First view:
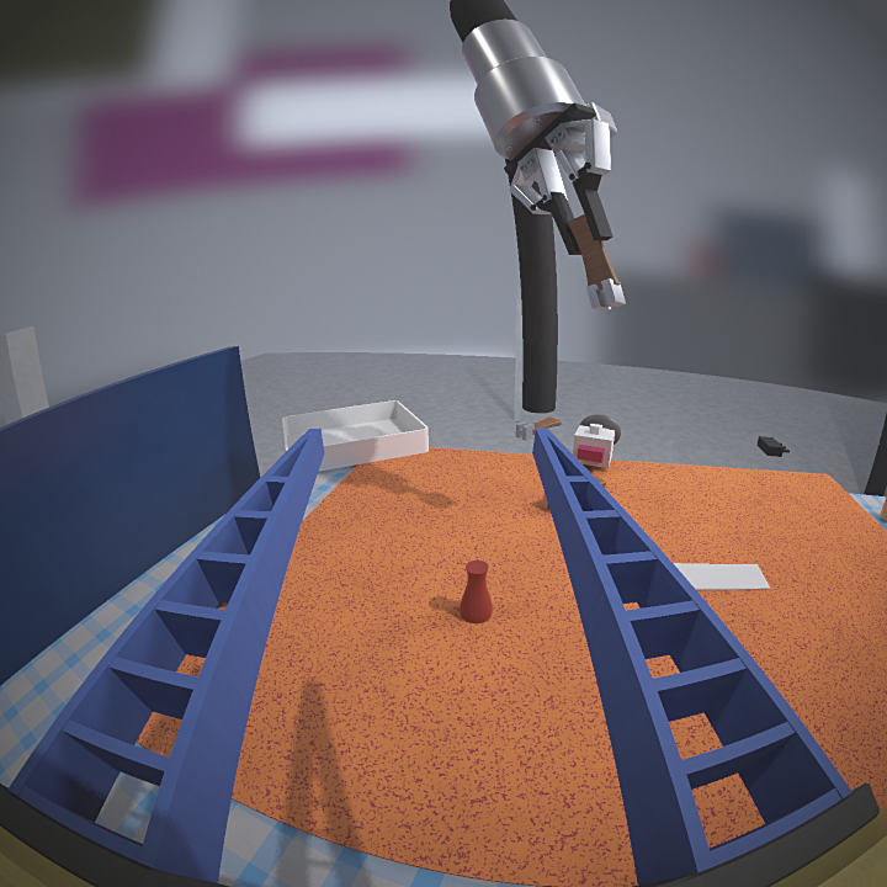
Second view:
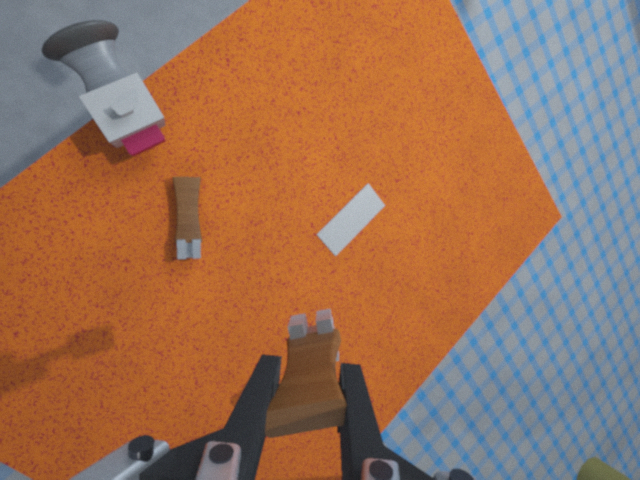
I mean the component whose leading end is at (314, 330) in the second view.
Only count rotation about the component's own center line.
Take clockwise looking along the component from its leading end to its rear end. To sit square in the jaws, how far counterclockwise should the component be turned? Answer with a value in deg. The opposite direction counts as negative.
17
